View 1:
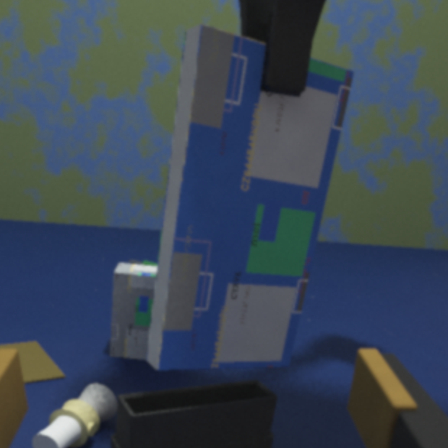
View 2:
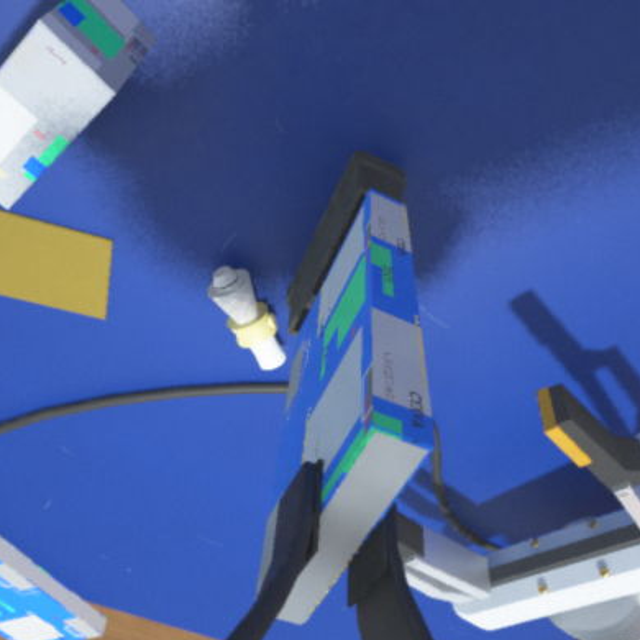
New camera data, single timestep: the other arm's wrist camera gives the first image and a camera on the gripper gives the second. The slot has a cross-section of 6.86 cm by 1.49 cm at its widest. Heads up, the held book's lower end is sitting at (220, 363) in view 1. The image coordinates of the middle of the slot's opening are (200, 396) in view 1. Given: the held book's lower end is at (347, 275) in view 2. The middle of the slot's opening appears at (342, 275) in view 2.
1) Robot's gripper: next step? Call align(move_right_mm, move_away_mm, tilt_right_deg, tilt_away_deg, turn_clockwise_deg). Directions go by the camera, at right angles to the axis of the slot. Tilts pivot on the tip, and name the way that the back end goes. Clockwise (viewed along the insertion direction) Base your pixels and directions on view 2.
align(-2.0, 9.1, 2, 5, 0)
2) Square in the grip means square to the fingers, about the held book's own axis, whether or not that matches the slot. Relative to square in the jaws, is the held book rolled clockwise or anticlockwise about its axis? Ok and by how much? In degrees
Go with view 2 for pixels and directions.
0 degrees
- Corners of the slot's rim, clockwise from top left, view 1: (123, 396), (255, 381), (272, 395), (134, 413)
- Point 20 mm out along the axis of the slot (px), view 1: (206, 355)
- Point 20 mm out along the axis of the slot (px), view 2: (342, 304)
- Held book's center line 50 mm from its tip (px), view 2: (343, 351)
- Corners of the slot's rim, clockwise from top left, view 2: (362, 194), (398, 210), (325, 342), (292, 331)
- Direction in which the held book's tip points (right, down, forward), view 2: [0.00, -0.61, 0.79]
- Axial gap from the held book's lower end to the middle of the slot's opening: 14.4 mm
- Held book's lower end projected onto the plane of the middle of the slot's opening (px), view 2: (347, 255)
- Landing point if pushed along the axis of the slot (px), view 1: (216, 391)
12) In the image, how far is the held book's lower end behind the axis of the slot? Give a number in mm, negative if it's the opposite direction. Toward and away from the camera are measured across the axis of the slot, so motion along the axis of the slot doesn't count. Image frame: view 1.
6.4
